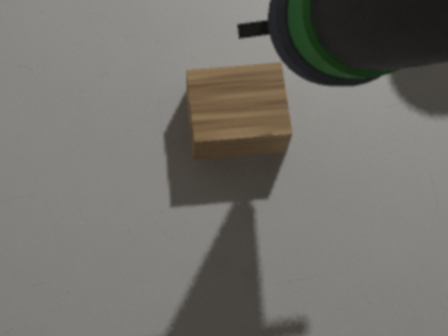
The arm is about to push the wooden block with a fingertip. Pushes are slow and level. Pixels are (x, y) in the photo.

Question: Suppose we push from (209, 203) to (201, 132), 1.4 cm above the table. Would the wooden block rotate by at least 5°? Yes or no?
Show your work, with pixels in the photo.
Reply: In the photo, it goes mostly up.
The center of mass is at (237, 111).
The push's line passes left of the center of mass.
Pushing up, left of the center of mass, turns it clockwise.
Answer: Yes
